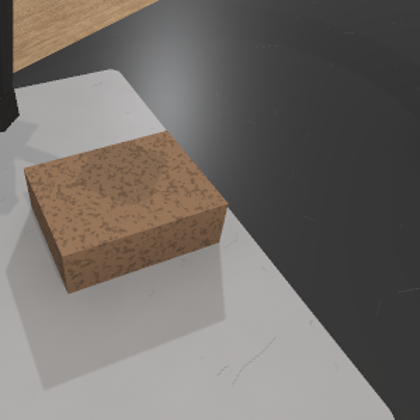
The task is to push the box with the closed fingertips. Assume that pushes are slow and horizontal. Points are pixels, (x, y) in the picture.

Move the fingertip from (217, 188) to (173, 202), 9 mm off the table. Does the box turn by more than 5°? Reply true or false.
false
